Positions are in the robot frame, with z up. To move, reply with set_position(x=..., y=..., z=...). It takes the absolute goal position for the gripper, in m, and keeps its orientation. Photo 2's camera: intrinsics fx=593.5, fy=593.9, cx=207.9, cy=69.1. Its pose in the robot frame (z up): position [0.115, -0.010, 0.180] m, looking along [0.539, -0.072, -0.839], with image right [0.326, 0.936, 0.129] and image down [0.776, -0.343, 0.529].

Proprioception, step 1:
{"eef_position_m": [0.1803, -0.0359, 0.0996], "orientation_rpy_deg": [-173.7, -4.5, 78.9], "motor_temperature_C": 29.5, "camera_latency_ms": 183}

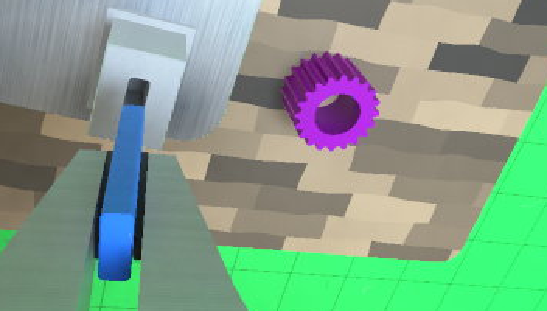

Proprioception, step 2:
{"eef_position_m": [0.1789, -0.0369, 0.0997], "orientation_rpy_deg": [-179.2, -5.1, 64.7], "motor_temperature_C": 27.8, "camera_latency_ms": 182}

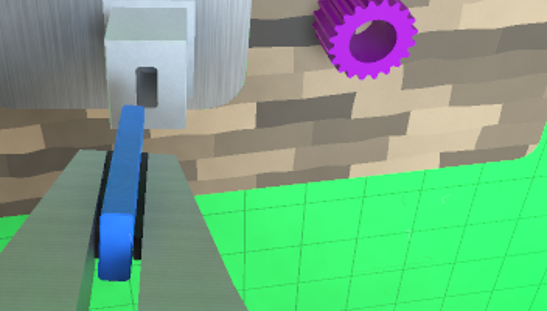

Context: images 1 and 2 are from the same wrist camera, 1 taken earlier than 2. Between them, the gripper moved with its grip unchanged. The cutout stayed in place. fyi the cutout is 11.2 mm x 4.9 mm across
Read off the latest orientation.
[-179.2, -5.1, 64.7]

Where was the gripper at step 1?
[0.1803, -0.0359, 0.0996]
